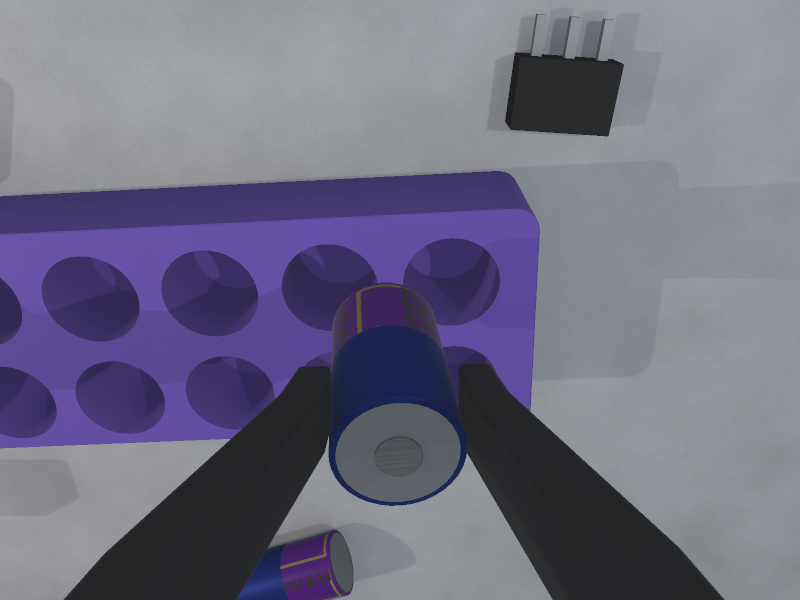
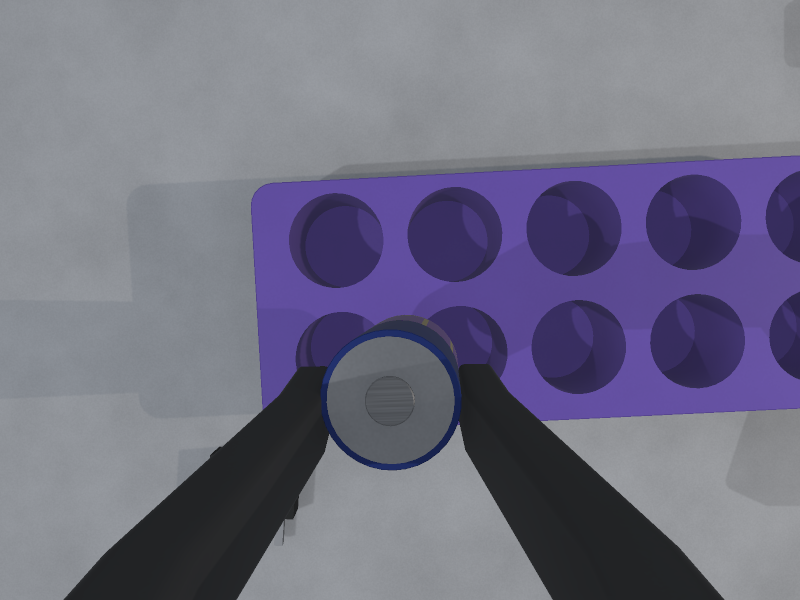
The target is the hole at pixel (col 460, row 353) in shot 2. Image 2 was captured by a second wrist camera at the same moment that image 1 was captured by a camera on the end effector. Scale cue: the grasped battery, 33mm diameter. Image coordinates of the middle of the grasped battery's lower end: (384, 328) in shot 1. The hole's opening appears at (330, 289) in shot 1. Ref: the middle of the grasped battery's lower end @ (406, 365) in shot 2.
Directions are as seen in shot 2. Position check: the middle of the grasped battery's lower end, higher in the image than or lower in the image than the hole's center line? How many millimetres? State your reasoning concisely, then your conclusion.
Tip at (406, 365), hole at (460, 353)
Gap along the axis ≈ 30.2 mm
Pushed straight in, it lands at (406, 354)
Its miss has a component of 2.0 px toward the bottom of the picture
Scale that way ≈ 2.69 px/mm
Offset = 2.0 / 2.69 = 0.7 mm
Final answer: 0.7 mm lower
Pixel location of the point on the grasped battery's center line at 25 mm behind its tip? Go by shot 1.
(389, 371)
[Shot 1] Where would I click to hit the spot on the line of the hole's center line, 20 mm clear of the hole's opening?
(324, 315)
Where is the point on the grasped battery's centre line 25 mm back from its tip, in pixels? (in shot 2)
(401, 377)
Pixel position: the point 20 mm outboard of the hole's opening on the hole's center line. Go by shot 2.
(465, 359)
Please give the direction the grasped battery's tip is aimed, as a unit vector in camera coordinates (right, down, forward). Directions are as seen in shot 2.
[0.08, -0.04, 1.00]
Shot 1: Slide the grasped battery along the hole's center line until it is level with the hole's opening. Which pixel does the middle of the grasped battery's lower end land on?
(385, 287)
